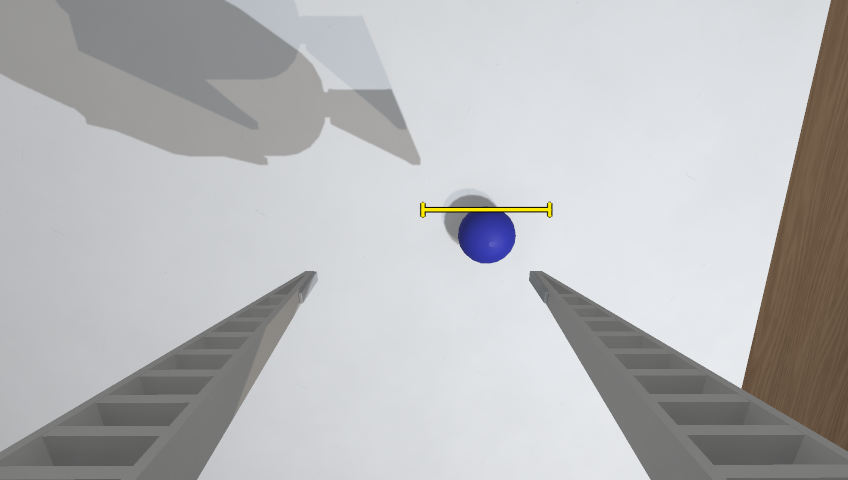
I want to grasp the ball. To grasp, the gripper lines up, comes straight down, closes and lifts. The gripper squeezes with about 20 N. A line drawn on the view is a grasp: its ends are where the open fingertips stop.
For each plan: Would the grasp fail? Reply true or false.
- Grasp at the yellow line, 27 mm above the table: true
